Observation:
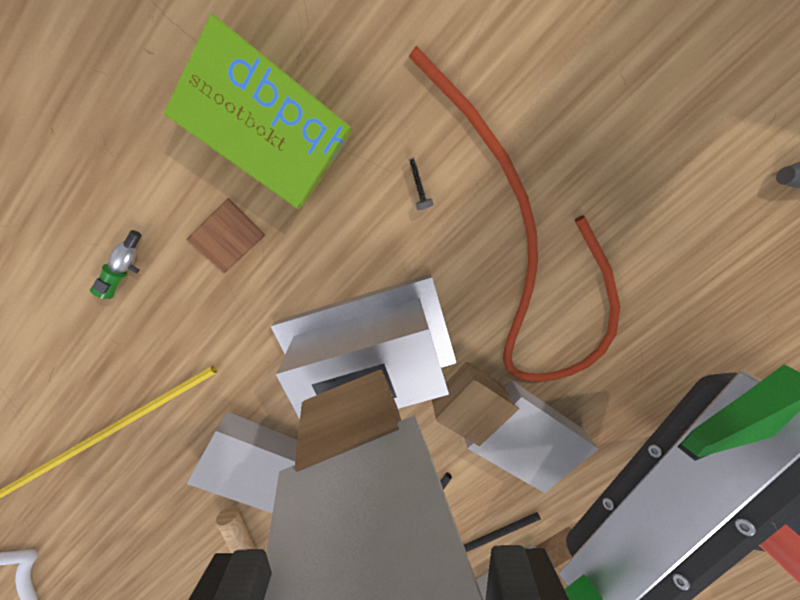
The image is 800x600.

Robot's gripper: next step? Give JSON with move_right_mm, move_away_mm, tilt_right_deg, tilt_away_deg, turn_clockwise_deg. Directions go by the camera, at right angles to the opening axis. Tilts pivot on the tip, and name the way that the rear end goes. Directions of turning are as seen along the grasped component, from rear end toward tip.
{"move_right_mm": 1.2, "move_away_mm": 5.2, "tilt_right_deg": -8, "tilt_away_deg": 3, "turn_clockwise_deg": 2}
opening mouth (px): [354, 391]
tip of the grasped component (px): [350, 401]
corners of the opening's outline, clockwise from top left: [311, 384], [384, 363], [397, 397], [327, 417]
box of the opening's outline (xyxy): [311, 363, 397, 417]
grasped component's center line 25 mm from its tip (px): [356, 454]
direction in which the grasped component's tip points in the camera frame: [-0.19, -0.34, 0.92]
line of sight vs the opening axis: 37 deg
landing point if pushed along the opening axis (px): [353, 380]
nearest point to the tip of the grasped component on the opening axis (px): [352, 413]
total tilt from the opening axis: 8 deg
